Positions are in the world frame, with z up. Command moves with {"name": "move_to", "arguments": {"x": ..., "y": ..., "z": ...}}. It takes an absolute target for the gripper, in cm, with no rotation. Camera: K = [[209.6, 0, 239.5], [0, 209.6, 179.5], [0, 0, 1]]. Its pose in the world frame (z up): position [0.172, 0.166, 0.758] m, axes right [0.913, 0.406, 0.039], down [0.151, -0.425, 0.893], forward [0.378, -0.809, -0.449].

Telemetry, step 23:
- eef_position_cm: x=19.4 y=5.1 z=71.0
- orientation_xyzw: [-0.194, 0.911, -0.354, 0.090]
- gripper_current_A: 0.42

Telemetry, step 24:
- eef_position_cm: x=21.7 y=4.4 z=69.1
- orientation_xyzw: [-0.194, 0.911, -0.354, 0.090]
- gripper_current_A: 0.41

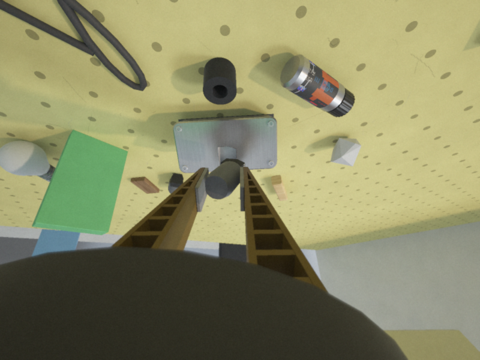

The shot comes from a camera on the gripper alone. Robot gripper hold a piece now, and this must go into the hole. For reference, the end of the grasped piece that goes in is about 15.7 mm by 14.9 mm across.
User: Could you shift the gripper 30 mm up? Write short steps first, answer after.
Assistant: Now at x=21.7 y=4.4 z=69.1
Move by x=0.0 y=0.0 z=3.0
x: 21.7 + 0.0 = 21.7
y: 4.4 + 0.0 = 4.4
z: 69.1 + 3.0 = 72.1
Answer: {"name": "move_to", "arguments": {"x": 21.7, "y": 4.4, "z": 72.1}}
